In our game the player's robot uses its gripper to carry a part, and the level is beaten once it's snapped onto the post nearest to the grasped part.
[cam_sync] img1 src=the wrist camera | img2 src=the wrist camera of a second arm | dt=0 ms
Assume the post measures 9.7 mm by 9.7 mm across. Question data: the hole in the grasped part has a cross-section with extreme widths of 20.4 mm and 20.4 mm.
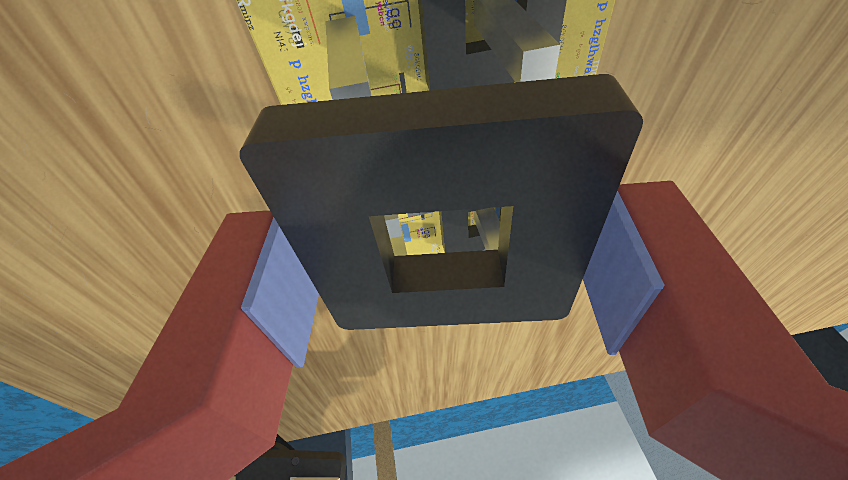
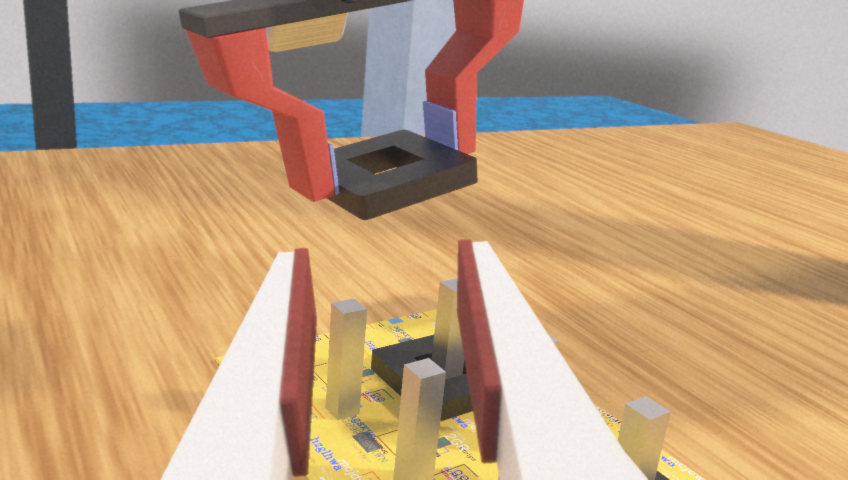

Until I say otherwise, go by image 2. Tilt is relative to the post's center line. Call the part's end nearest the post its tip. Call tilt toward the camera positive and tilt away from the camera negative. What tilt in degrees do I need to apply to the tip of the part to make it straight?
+5°
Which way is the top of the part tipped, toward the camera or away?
toward
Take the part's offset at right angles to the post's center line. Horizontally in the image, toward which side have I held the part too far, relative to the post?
The right.
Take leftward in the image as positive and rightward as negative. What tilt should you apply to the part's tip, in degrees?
10°
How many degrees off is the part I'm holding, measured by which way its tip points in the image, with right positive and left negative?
10°
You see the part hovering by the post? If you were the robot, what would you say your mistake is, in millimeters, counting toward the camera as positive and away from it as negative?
-8 mm
